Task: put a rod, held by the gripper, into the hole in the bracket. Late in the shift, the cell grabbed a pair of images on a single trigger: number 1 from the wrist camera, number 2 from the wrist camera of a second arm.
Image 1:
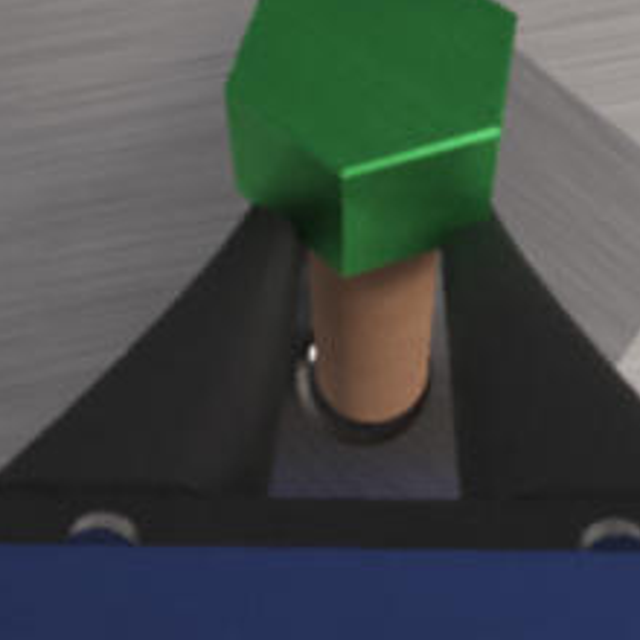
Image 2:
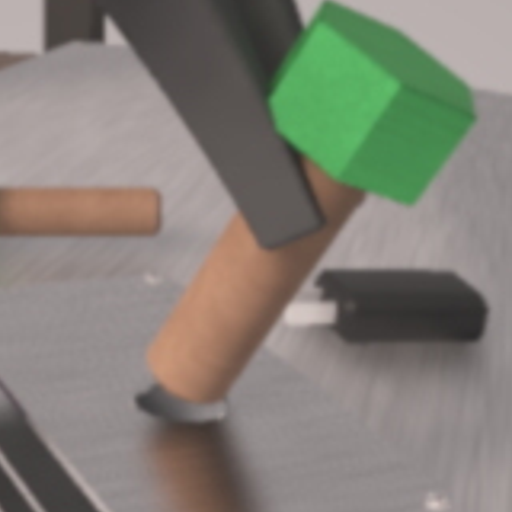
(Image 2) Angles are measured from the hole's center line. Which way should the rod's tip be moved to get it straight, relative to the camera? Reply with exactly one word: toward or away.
toward
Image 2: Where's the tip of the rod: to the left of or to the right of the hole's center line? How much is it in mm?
0.1 mm left
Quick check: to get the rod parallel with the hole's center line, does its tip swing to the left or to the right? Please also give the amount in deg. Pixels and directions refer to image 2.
25.0 degrees right
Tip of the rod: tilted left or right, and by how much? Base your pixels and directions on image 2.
Left by 25.0°
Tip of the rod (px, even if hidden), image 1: [371, 372]
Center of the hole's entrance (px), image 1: [364, 373]
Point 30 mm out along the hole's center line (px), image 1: [366, 380]
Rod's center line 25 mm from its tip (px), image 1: [372, 290]
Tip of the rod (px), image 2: [182, 379]
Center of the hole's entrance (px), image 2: [181, 397]
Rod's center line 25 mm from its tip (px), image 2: [246, 283]
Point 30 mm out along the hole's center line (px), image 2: [191, 251]
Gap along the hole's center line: 4.2 mm
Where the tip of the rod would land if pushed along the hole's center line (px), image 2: [180, 399]
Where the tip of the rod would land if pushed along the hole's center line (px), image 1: [371, 371]
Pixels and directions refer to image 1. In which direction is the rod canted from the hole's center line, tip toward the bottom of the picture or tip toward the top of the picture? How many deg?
27.2 degrees down
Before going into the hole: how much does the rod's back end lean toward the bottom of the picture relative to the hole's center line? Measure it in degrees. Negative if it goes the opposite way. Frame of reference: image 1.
-27.2
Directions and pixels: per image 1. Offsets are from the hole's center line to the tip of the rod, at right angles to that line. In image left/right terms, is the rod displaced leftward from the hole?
No
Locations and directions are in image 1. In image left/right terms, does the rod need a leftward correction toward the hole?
Yes
